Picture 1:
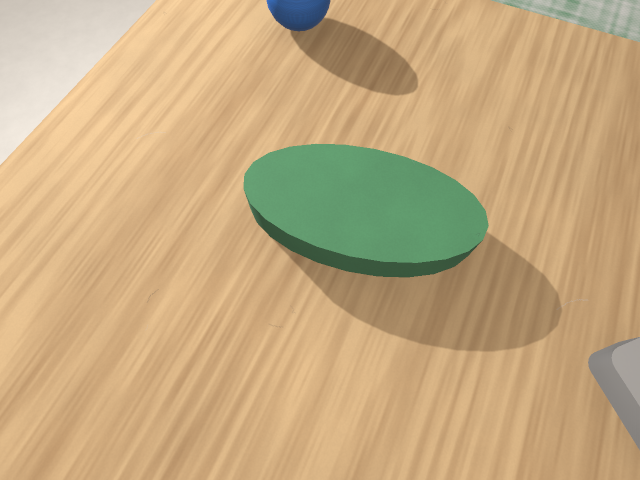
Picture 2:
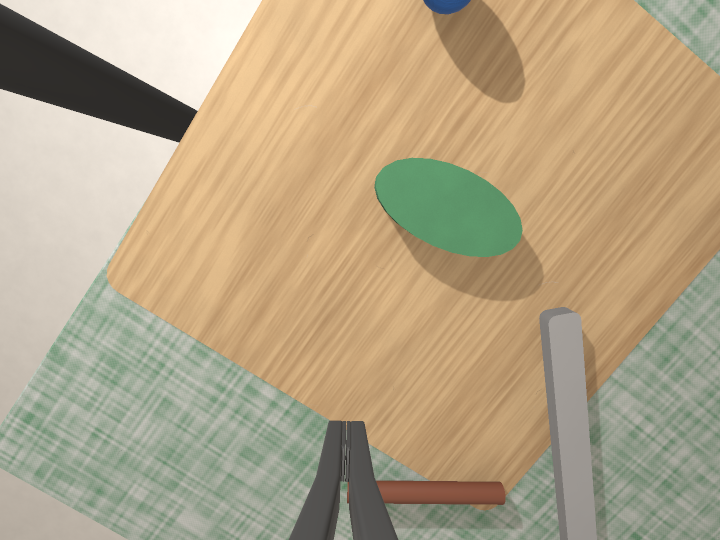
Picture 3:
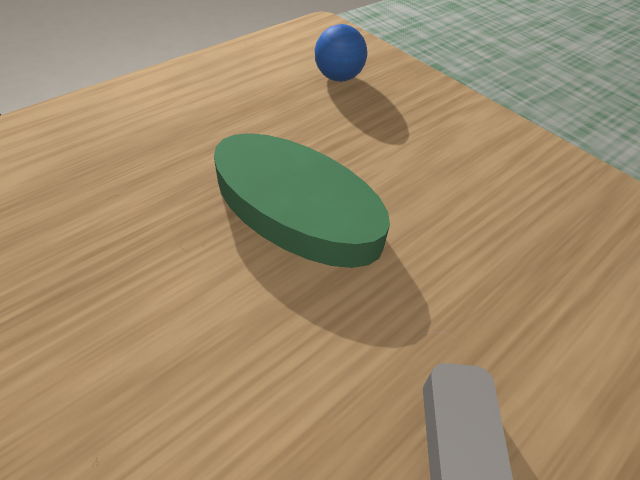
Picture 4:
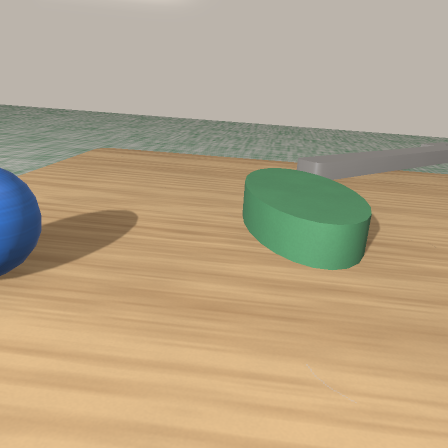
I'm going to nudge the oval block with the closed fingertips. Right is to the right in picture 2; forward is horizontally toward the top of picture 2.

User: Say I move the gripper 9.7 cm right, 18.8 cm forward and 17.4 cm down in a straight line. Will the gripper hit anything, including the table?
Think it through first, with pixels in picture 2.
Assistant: Path of the gripper's tip: [346, 436] to [485, 40]
Height above the table: 16.6 cm to -0.7 cm
After 26.3 cm, a finger hits the table at [485, 38].
Answer: Yes
